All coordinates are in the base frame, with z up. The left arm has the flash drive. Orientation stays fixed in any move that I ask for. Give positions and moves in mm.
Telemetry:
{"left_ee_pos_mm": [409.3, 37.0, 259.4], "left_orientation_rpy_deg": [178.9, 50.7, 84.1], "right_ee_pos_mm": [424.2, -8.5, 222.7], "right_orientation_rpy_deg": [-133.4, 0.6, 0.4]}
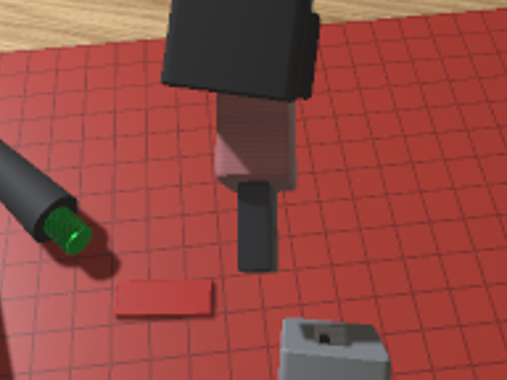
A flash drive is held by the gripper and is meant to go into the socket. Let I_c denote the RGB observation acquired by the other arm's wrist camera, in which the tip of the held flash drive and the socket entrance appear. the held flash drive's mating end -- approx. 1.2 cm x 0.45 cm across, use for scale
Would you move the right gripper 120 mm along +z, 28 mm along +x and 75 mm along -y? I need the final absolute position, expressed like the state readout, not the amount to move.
[452.2, -83.5, 342.7]
